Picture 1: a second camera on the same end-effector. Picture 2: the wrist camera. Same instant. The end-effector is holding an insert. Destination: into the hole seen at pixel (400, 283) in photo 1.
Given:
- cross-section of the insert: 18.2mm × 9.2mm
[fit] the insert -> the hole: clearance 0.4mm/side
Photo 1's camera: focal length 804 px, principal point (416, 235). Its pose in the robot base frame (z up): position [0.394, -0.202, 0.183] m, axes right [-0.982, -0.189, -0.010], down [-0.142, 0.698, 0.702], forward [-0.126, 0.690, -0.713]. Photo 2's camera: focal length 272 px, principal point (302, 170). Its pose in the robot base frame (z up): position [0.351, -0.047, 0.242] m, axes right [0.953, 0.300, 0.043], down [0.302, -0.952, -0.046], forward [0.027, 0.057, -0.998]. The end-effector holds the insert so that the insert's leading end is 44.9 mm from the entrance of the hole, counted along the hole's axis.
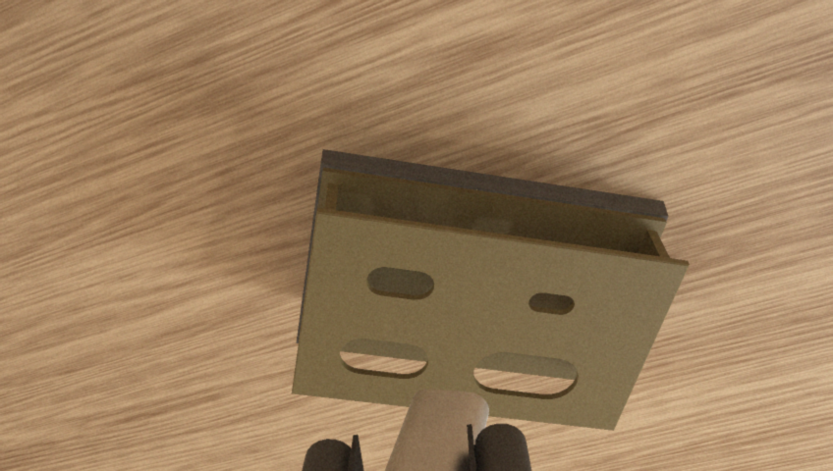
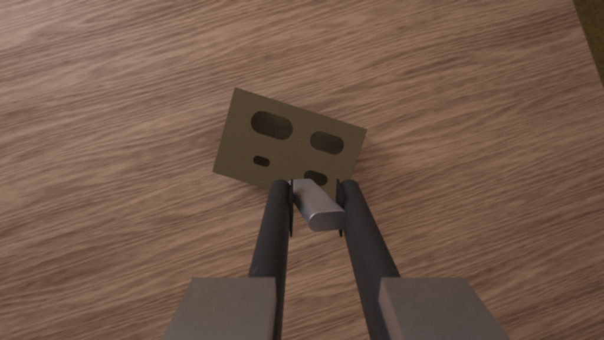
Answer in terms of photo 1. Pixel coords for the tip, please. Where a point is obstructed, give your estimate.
(450, 405)
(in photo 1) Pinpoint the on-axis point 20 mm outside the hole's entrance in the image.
(401, 330)
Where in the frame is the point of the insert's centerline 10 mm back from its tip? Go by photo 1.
(441, 434)
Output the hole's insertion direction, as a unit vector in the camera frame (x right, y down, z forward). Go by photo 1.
[-0.03, -0.55, 0.83]
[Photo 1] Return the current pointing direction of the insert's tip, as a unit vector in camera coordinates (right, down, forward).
[0.24, -0.48, 0.84]
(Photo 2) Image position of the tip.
(300, 186)
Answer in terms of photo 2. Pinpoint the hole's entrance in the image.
(315, 178)
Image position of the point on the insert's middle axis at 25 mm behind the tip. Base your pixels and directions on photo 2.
(311, 200)
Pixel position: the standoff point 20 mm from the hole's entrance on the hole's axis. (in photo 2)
(316, 183)
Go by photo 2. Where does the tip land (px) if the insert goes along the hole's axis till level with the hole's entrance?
(301, 174)
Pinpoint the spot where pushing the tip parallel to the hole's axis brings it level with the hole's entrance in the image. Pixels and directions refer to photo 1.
(440, 287)
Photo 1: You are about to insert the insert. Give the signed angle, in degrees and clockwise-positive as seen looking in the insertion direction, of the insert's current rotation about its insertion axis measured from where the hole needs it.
-17.4°
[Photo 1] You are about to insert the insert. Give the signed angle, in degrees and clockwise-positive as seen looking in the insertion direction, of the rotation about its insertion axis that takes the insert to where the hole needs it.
+17.4°
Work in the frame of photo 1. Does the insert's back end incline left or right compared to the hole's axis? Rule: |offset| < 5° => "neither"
Left
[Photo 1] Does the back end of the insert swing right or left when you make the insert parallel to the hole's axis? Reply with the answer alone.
Right
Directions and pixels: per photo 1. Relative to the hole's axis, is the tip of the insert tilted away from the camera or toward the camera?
Away
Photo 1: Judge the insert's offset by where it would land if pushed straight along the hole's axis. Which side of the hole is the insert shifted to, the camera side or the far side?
The far side, 2.1 mm.
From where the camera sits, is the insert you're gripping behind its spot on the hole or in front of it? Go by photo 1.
Behind
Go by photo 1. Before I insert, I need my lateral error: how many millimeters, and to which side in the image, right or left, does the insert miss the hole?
11.0 mm, right
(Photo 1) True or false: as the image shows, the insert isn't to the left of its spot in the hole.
True
